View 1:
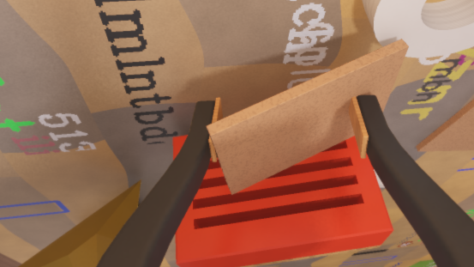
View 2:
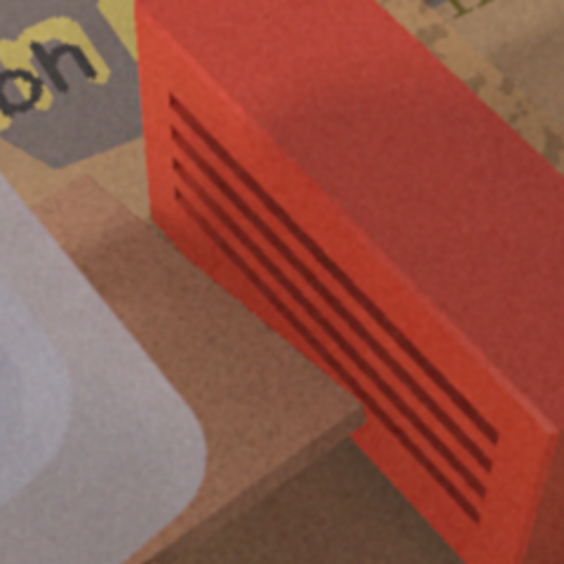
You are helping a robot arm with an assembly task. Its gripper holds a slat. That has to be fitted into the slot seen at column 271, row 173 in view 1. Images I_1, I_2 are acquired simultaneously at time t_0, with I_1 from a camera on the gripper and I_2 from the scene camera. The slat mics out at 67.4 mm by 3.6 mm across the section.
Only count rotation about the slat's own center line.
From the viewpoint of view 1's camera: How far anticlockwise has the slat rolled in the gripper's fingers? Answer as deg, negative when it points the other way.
25
